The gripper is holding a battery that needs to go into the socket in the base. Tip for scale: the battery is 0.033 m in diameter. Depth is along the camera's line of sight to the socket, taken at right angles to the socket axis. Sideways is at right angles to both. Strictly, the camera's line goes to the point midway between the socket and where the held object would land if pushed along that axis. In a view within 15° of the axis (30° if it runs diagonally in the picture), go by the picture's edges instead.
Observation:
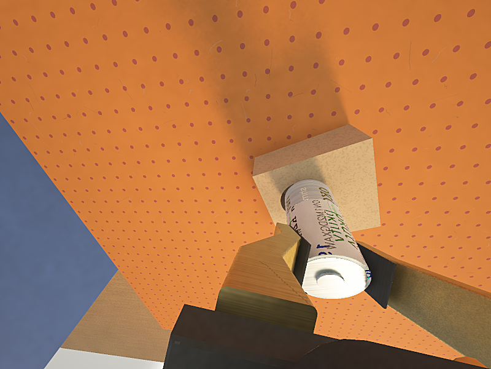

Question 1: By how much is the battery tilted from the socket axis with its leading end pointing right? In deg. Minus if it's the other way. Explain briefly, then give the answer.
Leading end at (307, 198)
50 mm back along its center line: (323, 257)
If it were straight, that would be at (327, 259)
The difference has a component of 3.3 px left
At about 2.12 px/mm, that's 3.3 / 2.12 = 1.6 mm
Its tail end leans asin(1.6 / 50) = 2° that way, so its leading end points right
Answer: 2
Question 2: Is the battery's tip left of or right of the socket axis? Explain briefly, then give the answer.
Leading end at (307, 198), socket at (302, 200)
Gap along the axis ≈ 3.4 mm
Pushed straight in, it lands at (306, 195)
Its miss has a component of 5.0 px right
Scale that way ≈ 1.37 px/mm
Offset = 5.0 / 1.37 = 3.6 mm
Answer: Right
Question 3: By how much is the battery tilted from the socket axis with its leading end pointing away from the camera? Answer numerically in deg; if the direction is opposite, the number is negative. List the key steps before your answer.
Leading end at (307, 198)
50 mm back along its center line: (323, 257)
If it were straight, that would be at (327, 259)
The difference has a component of 1.7 px towards the camera
At about 1.29 px/mm, that's 1.7 / 1.29 = 1.3 mm
Its tail end leans asin(1.3 / 50) = 1° that way, so its leading end points away from the camera
Answer: 1
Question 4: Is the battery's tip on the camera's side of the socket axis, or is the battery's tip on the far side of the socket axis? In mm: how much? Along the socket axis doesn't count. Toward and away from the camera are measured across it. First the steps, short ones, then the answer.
Leading end at (307, 198), socket at (302, 200)
Gap along the axis ≈ 3.4 mm
Pushed straight in, it lands at (306, 195)
Its miss has a component of 3.4 px towards the camera
Scale that way ≈ 1.05 px/mm
Offset = 3.4 / 1.05 = 3.2 mm
Answer: 3.2 mm to the camera's side
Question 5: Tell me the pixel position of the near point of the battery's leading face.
(302, 180)
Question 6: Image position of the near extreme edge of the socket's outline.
(297, 182)
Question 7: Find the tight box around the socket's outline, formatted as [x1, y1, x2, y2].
[280, 181, 326, 216]
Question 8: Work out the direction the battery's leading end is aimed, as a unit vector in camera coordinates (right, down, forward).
[0.16, -0.50, 0.85]
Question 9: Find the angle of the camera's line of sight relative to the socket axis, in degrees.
39
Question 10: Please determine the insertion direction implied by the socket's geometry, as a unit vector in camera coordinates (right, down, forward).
[0.12, -0.51, 0.85]
